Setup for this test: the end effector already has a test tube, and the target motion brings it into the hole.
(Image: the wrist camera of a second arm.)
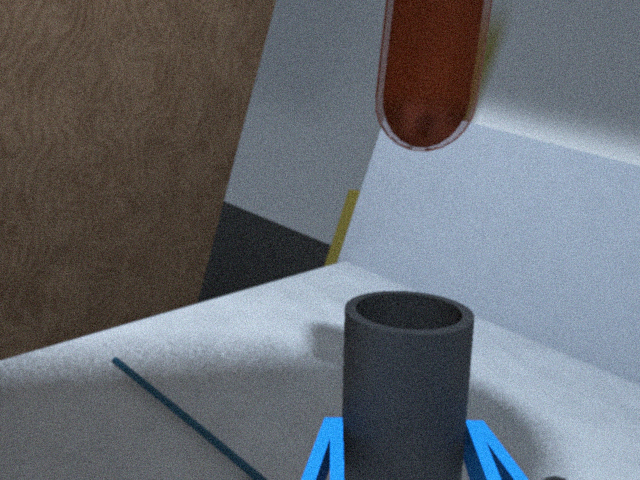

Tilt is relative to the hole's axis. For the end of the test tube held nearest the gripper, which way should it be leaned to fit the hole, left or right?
left
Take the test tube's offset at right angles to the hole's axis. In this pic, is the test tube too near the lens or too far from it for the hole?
Too far
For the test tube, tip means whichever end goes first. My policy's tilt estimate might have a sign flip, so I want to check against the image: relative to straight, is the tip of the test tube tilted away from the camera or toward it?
The tip is tilted toward the camera.
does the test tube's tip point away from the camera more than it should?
no
